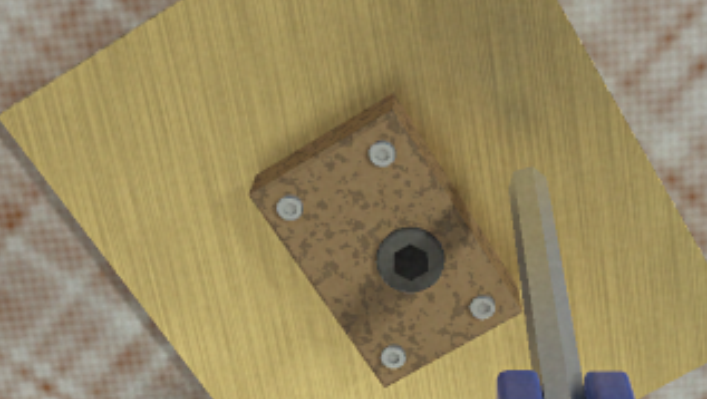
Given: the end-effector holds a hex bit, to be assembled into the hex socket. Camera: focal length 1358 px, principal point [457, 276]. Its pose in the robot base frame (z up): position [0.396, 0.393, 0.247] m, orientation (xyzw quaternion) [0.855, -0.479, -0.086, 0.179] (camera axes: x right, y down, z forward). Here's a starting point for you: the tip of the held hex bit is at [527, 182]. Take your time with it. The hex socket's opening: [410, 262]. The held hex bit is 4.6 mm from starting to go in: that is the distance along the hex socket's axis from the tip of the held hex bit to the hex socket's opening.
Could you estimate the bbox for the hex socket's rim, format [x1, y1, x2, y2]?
[392, 245, 427, 279]
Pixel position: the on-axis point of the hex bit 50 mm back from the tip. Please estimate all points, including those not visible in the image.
[553, 352]
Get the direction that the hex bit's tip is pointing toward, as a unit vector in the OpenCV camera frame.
[-0.03, -0.54, 0.84]
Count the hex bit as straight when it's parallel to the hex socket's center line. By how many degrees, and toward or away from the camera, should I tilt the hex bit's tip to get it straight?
10 degrees, away from the camera.
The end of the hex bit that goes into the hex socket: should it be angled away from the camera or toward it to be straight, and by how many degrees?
Away from the camera, 10°
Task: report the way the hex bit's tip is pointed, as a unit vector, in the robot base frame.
[0.14, 0.10, -0.98]
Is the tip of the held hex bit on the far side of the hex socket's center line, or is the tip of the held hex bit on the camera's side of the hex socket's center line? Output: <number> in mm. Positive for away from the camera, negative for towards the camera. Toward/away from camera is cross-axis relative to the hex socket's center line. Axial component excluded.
-15.0
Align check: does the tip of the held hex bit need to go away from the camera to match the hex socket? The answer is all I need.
yes
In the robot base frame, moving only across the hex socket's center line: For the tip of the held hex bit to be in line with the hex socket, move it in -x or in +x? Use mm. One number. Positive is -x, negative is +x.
25.1
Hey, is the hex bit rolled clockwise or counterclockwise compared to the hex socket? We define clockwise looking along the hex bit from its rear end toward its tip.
clockwise
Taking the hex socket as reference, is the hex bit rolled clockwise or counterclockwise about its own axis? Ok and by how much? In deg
clockwise, 14°
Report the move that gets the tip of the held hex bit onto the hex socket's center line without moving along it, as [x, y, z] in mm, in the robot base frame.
[-25.1, 8.6, 0.0]
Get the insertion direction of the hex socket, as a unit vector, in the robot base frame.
[0.00, 0.00, -1.00]
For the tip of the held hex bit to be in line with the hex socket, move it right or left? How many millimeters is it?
left, 21.9 mm
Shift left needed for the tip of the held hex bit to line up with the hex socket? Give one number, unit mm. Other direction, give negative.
21.9
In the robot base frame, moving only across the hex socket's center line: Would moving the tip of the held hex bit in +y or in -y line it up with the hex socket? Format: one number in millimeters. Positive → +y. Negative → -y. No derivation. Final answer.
8.6
